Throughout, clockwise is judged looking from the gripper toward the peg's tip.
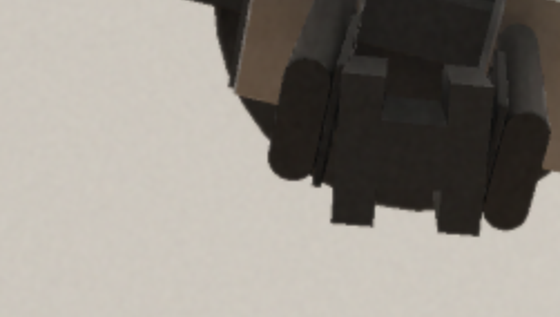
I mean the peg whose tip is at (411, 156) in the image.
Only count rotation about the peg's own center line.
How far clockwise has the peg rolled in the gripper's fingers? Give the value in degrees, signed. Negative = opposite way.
+8.1
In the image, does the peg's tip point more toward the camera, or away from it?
toward
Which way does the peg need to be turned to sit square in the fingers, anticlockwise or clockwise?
anticlockwise
